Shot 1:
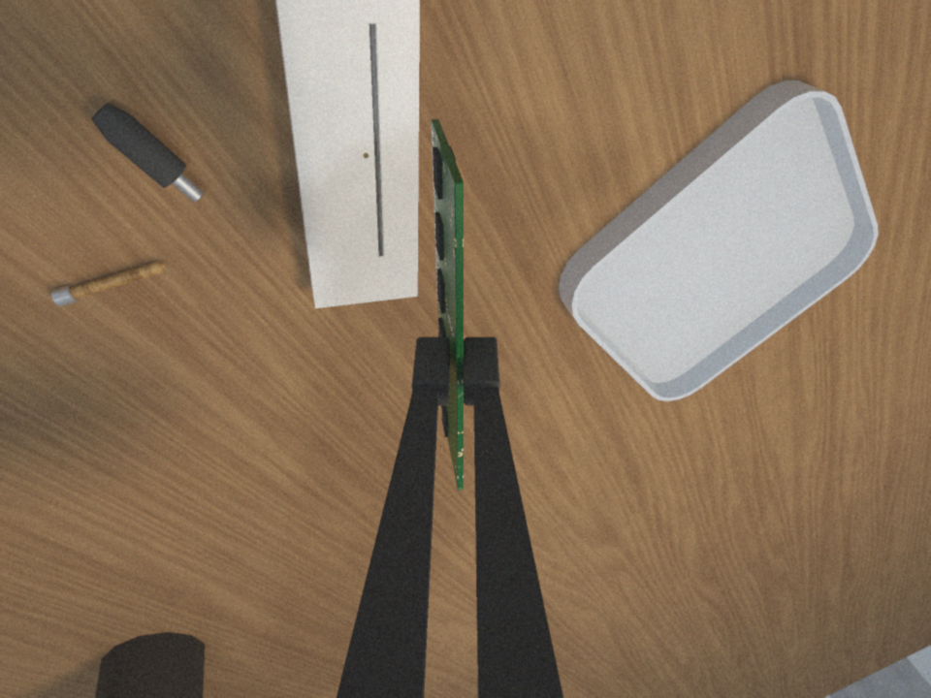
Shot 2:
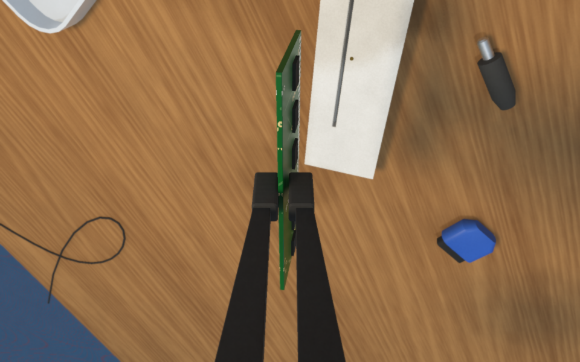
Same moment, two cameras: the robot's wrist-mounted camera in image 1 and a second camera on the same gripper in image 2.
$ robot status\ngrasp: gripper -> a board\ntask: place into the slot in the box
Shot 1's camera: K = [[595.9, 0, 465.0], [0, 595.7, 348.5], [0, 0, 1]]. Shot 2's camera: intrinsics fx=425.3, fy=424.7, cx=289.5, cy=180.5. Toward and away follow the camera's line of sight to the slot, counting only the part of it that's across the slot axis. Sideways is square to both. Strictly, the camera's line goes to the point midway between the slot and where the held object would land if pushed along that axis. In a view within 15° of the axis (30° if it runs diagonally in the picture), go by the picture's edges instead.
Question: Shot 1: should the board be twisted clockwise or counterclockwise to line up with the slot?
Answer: clockwise
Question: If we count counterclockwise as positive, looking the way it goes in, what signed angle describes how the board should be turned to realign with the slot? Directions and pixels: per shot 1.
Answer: -3°
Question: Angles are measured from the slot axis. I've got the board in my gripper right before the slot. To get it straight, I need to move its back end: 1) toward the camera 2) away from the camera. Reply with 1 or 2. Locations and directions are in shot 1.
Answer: 2
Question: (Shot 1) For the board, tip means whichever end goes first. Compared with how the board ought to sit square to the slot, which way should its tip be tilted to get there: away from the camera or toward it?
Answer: Toward it
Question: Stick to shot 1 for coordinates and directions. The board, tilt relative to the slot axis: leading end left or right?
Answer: Right
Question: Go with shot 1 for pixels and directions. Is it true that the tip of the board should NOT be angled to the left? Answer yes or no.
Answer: no
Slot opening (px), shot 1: (377, 154)
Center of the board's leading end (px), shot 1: (439, 287)
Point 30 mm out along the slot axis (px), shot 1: (393, 189)
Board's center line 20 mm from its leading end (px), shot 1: (451, 336)
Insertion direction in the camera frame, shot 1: [-0.29, -0.62, 0.73]
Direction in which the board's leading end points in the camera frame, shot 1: [-0.17, -0.63, 0.75]
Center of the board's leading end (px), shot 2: (297, 147)
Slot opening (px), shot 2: (343, 57)
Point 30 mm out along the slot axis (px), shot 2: (331, 81)
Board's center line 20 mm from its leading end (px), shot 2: (287, 180)
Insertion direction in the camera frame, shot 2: [0.29, -0.59, 0.76]
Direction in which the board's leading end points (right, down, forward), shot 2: [0.17, -0.61, 0.78]
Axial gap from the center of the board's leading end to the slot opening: 88 mm
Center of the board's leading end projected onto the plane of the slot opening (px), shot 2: (343, 56)
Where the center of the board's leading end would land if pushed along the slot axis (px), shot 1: (377, 155)
